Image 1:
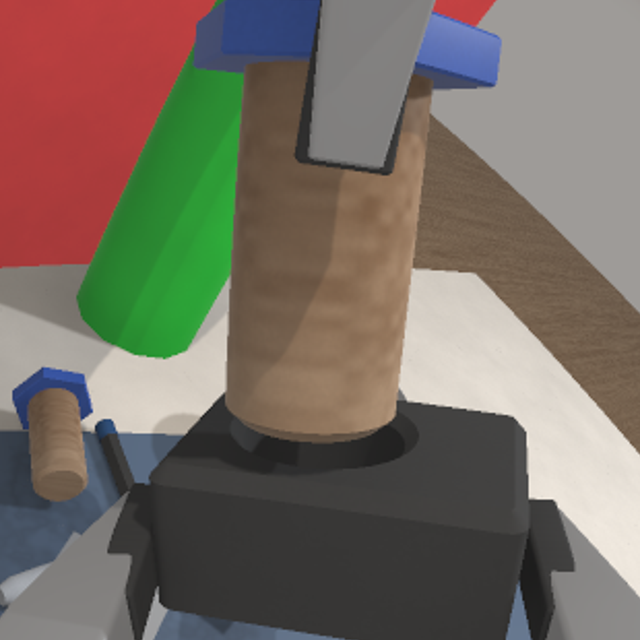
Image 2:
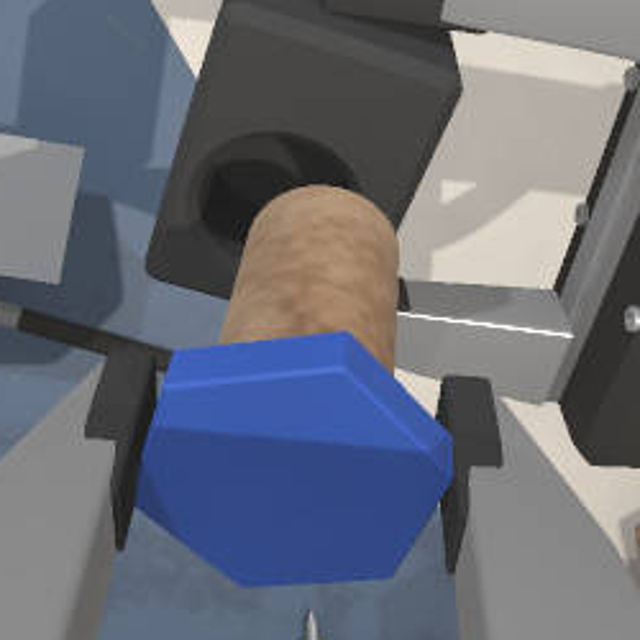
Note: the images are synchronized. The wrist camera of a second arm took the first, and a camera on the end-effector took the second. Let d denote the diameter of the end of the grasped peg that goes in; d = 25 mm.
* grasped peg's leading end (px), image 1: (309, 416)
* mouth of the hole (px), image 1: (324, 427)
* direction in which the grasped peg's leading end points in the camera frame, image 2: [0.07, -0.67, 0.74]
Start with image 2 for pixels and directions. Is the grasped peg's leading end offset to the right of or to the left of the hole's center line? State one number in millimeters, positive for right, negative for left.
8.7
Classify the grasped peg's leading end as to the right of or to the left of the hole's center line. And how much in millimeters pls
right, 8.7 mm
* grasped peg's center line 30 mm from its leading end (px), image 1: (326, 212)
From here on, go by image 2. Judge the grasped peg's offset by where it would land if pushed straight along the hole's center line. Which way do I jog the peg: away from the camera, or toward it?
toward
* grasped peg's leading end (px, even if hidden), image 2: (323, 246)
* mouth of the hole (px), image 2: (274, 211)
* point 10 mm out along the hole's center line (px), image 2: (270, 243)
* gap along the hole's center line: 5.4 mm
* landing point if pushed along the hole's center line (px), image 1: (308, 449)
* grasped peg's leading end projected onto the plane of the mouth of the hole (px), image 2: (324, 229)
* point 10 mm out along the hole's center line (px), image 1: (327, 368)
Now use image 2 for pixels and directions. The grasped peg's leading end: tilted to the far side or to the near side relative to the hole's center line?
far side
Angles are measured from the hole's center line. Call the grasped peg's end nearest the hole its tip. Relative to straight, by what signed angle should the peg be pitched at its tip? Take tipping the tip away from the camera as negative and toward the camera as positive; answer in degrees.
+2°
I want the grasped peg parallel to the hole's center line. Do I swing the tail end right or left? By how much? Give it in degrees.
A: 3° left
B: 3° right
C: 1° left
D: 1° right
B
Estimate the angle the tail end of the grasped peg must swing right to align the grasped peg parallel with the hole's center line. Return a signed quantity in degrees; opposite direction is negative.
3
